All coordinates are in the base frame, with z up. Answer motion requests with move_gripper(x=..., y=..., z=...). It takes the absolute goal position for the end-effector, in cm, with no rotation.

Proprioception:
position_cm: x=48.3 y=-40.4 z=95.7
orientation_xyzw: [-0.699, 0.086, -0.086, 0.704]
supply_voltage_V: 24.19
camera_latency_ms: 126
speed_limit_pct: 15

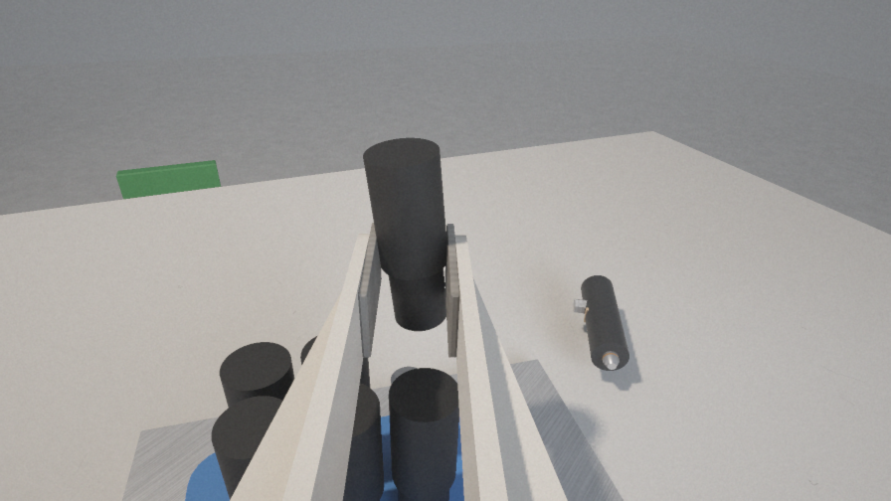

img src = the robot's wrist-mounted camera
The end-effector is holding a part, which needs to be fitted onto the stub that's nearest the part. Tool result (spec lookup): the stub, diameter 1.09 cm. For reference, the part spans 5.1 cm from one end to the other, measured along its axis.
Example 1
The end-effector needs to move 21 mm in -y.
move_gripper(x=48.3, y=-42.5, z=95.7)
